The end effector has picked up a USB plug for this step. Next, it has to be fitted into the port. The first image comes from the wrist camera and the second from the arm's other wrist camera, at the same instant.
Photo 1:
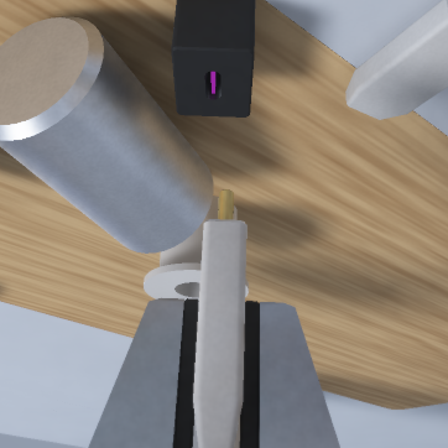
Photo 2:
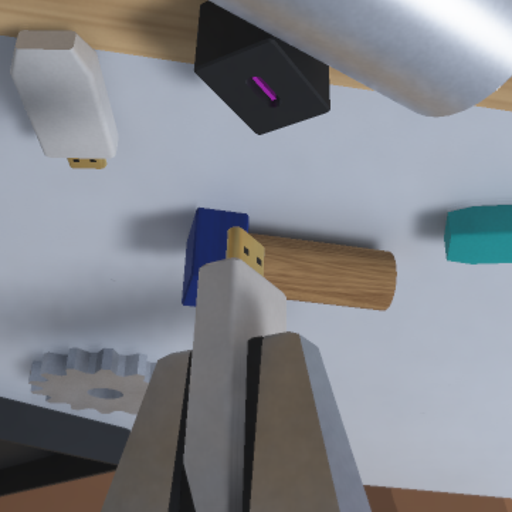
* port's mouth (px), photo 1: (213, 85)
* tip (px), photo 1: (226, 200)
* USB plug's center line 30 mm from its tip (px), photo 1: (218, 385)
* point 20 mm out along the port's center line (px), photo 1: (207, 175)
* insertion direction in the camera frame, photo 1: [0.03, -0.84, 0.54]
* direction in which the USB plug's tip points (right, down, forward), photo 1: [0.03, -0.85, 0.53]
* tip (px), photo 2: (246, 238)
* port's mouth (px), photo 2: (264, 92)
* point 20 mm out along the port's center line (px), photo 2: (261, 195)
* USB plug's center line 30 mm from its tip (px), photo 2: (237, 444)
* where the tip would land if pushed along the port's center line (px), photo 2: (251, 104)
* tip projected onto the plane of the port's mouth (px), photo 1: (231, 81)
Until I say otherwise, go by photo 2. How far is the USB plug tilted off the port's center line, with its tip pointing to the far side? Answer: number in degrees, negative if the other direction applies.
1
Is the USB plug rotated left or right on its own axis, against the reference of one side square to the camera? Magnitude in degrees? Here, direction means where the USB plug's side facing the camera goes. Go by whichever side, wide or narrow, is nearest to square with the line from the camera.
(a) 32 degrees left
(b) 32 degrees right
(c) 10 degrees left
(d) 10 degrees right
a
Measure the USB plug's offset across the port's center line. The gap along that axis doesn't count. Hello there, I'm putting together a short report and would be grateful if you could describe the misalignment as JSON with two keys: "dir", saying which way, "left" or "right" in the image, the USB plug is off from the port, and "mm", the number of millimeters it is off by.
{"dir": "left", "mm": 2.0}
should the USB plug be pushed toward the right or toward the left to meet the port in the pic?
toward the right
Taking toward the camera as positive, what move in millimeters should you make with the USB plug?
3.2 mm
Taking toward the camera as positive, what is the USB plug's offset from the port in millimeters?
-3.2 mm
